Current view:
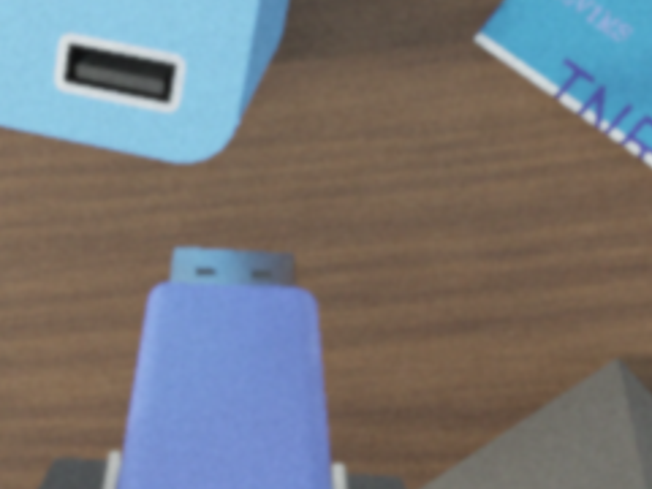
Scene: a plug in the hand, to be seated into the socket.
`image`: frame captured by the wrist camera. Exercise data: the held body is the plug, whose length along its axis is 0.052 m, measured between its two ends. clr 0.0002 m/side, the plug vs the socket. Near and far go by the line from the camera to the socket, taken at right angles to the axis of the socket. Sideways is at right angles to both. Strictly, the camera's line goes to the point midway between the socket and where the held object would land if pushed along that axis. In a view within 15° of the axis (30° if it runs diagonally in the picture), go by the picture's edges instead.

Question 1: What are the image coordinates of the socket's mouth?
[119, 73]

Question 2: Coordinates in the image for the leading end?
[233, 270]

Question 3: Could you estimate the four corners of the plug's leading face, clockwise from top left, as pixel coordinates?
[173, 247], [295, 252], [293, 293], [172, 288]

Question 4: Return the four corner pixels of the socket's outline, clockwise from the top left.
[67, 40], [178, 62], [171, 105], [61, 83]

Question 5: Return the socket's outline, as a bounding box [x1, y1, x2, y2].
[61, 40, 178, 105]

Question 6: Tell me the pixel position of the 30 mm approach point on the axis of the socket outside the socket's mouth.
[44, 159]

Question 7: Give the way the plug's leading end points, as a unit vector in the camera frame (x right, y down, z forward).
[0.10, -0.37, 0.92]

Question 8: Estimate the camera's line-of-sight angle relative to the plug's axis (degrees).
24

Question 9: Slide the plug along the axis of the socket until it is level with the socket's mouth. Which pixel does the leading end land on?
[255, 215]

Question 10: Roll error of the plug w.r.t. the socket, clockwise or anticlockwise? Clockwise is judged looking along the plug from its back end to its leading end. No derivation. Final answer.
anticlockwise

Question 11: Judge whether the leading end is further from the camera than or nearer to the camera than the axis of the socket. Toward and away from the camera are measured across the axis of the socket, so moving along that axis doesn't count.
further

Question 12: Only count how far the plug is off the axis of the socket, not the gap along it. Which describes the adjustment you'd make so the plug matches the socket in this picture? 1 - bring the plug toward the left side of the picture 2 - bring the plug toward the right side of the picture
1

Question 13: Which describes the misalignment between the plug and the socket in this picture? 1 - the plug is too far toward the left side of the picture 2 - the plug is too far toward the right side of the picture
2

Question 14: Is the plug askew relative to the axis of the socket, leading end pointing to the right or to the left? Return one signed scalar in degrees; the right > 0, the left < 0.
-7
